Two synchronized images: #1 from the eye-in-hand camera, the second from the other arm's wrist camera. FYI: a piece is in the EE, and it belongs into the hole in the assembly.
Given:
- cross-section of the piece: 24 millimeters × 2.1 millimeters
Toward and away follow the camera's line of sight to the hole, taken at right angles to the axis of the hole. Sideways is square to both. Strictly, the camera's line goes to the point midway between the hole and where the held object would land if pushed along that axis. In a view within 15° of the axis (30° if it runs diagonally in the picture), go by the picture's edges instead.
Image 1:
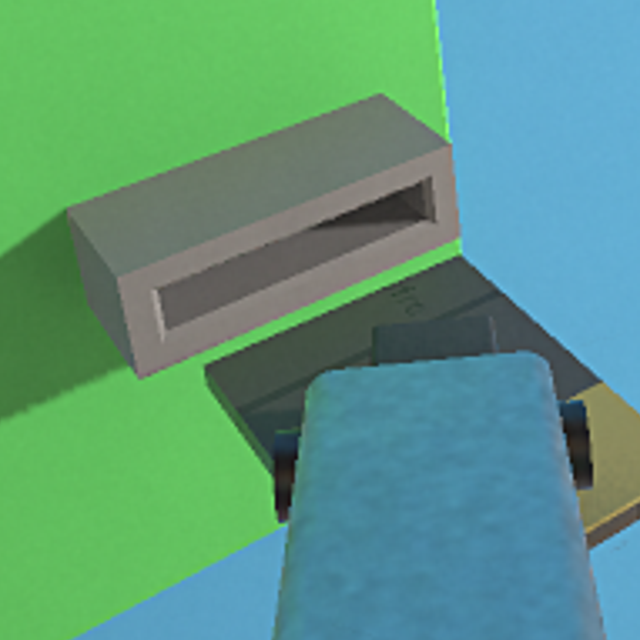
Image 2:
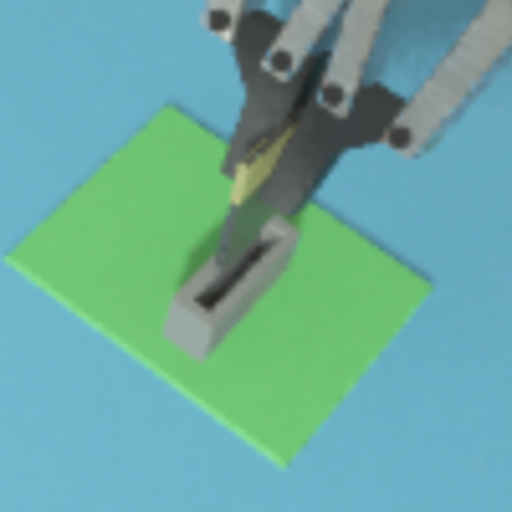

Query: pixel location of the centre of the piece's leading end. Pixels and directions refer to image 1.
[338, 315]
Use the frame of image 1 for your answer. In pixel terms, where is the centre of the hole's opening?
[303, 255]
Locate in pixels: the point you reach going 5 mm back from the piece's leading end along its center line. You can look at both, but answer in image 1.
[367, 346]
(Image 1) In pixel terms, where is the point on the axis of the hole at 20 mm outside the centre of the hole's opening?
[414, 368]
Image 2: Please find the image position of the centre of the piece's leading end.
[252, 233]
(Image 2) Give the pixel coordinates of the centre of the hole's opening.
[238, 265]
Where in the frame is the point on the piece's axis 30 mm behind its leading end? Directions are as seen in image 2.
[278, 138]
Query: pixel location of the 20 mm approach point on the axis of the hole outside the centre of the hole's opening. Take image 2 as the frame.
[258, 207]
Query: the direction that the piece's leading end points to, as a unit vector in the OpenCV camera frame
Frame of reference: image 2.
[0.02, 0.64, 0.77]
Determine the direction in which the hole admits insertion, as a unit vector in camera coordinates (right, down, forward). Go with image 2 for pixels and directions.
[-0.01, 0.62, 0.79]
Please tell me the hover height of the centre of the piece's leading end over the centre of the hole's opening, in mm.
9.8 mm
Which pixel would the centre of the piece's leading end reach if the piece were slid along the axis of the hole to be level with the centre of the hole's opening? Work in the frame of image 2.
[242, 260]
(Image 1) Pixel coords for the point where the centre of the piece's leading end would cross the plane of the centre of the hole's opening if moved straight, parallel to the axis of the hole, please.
[288, 262]
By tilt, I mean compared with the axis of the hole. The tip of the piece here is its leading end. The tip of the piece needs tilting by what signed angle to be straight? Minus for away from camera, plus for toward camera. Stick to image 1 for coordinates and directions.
-2°
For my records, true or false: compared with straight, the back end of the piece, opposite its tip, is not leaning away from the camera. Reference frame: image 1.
False
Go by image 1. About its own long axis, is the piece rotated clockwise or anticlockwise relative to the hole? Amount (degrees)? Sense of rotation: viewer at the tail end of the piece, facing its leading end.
Clockwise, 1°
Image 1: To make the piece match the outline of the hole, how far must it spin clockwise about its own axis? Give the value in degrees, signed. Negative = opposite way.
-1
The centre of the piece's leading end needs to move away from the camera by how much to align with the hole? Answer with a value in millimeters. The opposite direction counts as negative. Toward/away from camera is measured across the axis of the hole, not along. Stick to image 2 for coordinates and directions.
-1.4
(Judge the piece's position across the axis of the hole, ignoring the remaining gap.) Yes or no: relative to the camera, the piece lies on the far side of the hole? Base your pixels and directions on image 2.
Yes
